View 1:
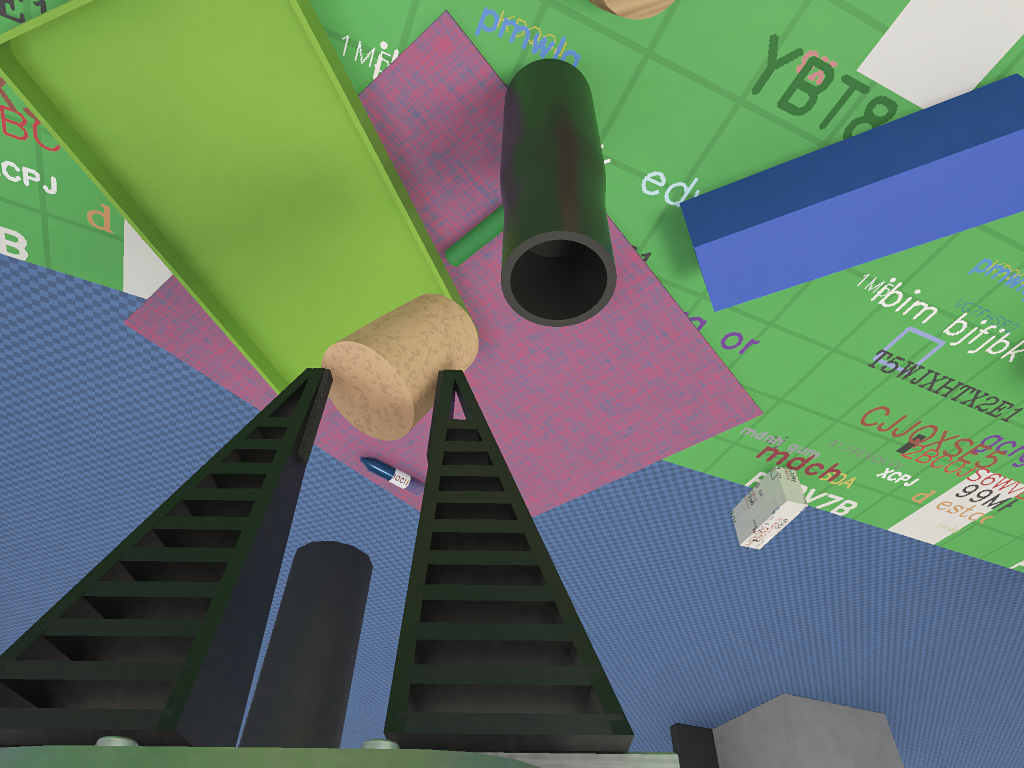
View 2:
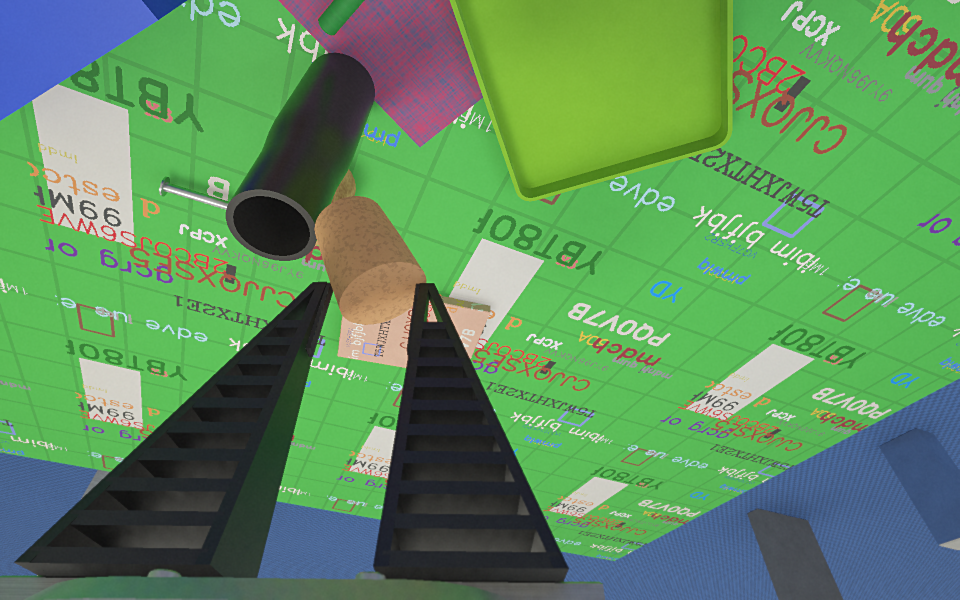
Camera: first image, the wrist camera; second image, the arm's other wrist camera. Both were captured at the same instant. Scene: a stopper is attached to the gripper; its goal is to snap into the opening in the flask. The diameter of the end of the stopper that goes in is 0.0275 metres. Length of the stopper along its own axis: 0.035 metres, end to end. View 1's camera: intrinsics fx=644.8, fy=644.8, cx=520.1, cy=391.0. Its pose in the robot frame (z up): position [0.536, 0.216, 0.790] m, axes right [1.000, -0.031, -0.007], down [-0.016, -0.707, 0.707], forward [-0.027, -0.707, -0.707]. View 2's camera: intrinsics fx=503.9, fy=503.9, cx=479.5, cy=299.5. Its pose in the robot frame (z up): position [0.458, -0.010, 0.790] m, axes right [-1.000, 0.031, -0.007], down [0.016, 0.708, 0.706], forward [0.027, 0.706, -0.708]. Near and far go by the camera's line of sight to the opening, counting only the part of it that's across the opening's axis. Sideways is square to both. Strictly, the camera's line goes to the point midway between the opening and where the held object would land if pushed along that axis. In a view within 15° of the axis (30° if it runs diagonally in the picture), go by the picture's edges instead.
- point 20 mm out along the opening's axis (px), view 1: (561, 325)
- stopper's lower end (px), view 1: (442, 332)
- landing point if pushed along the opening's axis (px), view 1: (445, 308)
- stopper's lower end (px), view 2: (349, 224)
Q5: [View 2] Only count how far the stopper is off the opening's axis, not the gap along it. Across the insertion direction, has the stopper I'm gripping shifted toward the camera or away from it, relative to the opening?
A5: It has shifted toward the camera.
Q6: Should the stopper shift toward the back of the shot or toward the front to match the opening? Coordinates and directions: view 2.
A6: Toward the back
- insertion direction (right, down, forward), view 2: [0.01, -0.71, 0.71]
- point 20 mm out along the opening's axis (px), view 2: (255, 261)
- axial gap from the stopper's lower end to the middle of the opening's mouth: 11 mm
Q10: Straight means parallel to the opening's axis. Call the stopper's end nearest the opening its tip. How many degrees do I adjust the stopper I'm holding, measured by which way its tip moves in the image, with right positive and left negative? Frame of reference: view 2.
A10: 28°
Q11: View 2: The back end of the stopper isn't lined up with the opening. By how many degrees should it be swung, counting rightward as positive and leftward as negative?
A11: -28°
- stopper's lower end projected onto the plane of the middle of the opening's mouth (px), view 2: (355, 205)
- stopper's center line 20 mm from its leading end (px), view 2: (369, 263)
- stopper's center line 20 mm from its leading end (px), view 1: (401, 365)
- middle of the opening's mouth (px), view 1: (558, 281)
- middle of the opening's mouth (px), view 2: (272, 227)
